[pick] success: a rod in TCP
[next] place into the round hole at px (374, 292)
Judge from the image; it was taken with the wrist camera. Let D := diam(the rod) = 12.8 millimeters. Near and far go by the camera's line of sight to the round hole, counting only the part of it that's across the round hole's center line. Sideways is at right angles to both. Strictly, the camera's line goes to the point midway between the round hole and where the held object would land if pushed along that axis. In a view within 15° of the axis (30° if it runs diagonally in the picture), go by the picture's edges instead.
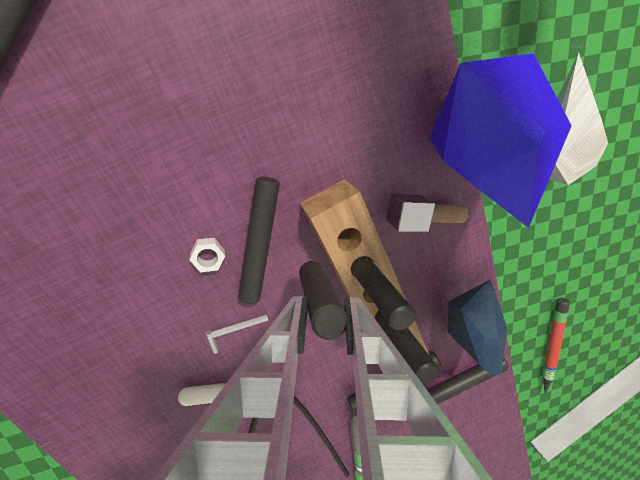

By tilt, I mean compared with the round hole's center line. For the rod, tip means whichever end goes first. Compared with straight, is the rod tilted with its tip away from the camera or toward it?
It's tilted with its tip away from the camera.
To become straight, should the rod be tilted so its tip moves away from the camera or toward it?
It should be tilted so its tip moves toward the camera.
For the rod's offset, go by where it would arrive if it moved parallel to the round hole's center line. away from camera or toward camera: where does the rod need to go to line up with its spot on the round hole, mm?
away from camera, 38.6 mm
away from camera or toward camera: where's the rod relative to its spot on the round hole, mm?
toward camera, 38.6 mm
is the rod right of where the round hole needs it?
no
